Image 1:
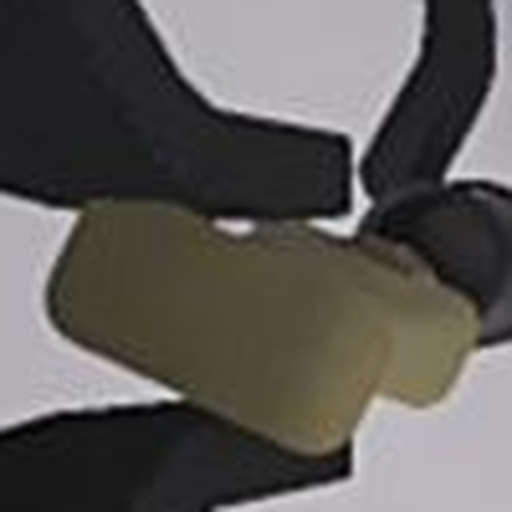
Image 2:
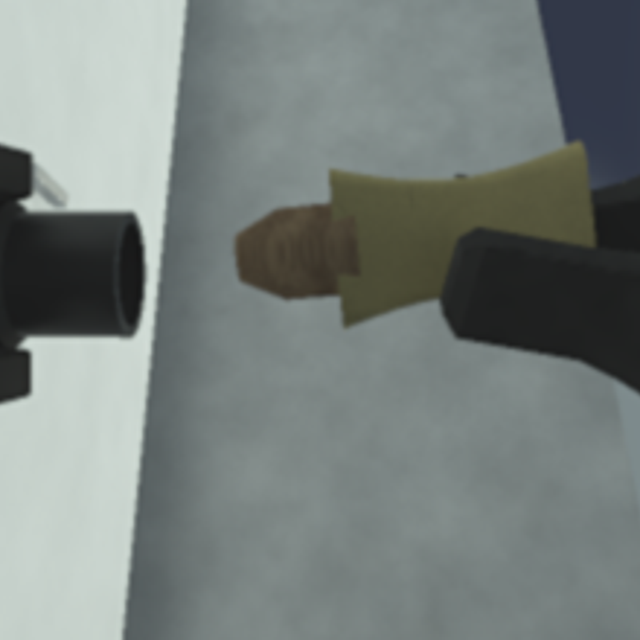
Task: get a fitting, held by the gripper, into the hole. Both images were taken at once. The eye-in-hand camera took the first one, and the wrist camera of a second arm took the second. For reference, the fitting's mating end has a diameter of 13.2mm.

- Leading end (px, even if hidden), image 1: (385, 307)
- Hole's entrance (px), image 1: (428, 259)
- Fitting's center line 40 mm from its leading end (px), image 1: (254, 317)
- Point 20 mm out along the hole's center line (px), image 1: (365, 254)
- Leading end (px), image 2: (238, 258)
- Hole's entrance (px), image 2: (131, 274)
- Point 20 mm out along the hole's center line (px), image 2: (276, 274)
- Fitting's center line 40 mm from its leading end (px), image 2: (527, 231)
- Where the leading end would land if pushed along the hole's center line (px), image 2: (139, 258)
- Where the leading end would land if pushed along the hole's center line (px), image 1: (429, 307)

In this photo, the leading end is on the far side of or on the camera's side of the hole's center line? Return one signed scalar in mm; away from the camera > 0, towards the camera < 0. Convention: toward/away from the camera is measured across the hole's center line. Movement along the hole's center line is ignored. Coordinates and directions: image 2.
4.6

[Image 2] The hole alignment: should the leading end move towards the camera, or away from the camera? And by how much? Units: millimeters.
Towards, 4.6 mm

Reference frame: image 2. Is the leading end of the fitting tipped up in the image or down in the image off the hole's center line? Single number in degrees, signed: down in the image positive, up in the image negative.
5

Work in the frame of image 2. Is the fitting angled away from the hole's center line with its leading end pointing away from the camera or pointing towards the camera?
Away
